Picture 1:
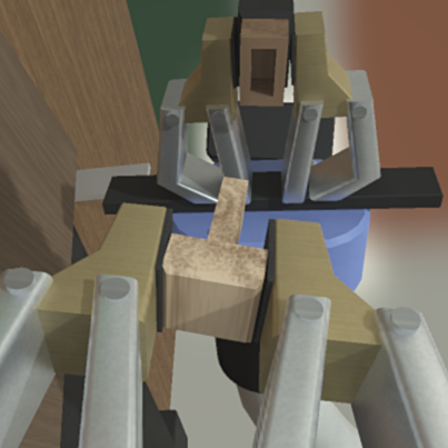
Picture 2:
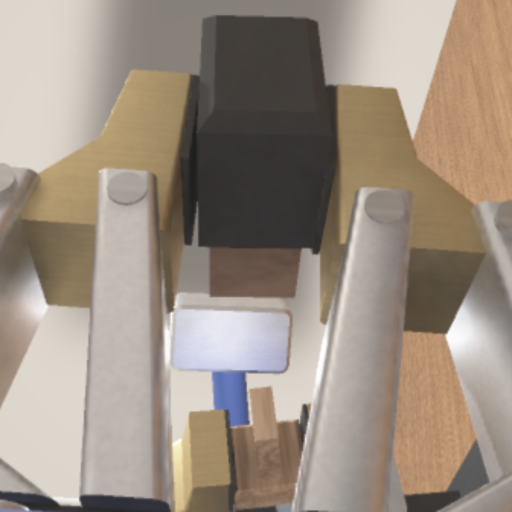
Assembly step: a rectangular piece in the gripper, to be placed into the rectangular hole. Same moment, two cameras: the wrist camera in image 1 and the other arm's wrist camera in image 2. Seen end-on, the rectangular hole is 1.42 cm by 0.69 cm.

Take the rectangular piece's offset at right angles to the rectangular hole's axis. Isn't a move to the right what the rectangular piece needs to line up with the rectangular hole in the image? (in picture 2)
No

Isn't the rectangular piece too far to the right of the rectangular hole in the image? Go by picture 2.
Yes

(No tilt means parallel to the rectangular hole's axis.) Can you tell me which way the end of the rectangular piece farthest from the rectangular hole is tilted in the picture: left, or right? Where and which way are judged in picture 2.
Right

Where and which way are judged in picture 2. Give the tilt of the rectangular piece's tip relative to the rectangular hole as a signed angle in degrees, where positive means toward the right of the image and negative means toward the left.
-5.3°

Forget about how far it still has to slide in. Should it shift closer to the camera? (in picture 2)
Yes

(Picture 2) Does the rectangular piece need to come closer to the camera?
Yes.

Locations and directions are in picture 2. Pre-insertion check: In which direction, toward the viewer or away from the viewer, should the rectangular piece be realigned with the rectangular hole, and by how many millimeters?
Toward the viewer, 2.5 mm
